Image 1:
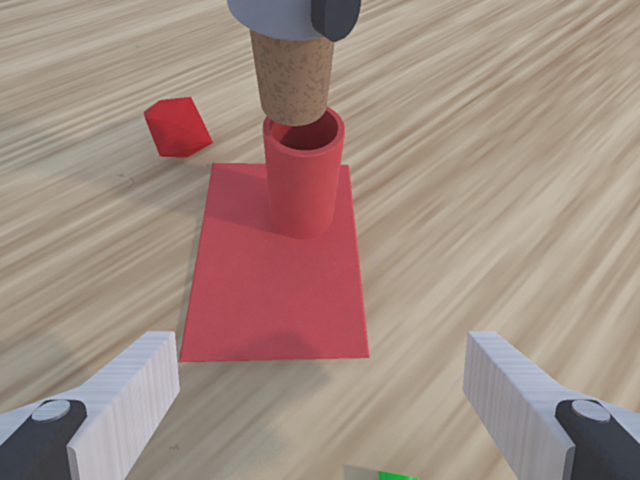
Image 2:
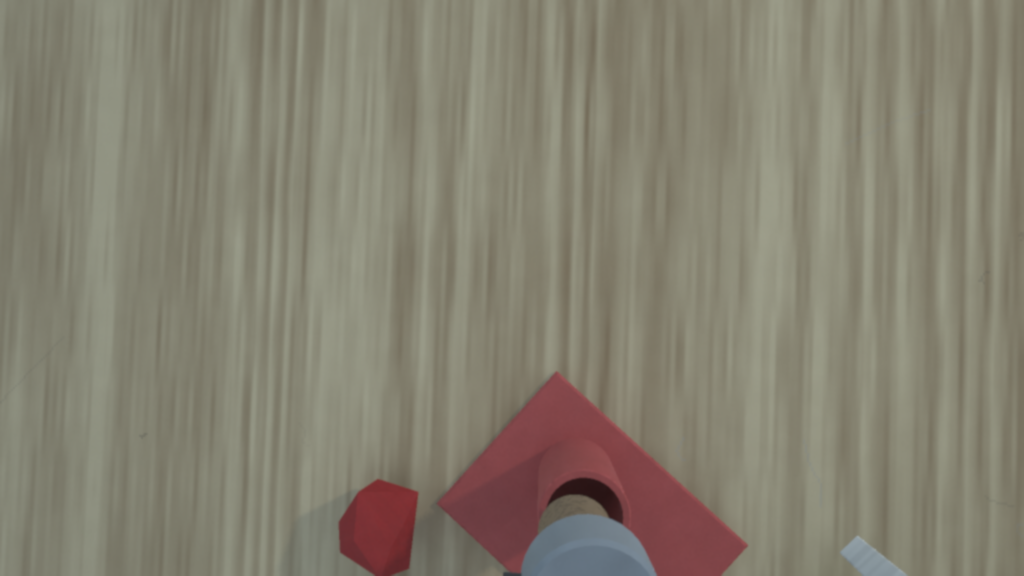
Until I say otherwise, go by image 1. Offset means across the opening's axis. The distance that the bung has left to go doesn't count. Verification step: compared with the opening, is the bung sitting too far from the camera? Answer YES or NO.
YES

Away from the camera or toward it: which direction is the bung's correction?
Toward the camera.

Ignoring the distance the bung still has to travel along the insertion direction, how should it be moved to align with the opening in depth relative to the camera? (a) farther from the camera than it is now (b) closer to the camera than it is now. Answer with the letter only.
b

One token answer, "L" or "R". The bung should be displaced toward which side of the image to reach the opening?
R

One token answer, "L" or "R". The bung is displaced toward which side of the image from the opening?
L

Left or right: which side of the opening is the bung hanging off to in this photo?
left

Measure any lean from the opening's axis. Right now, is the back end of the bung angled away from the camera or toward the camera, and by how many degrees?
Toward the camera, 3 degrees

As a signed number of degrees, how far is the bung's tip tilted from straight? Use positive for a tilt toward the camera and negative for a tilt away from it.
-3°

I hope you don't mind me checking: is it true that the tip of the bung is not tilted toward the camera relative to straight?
Yes
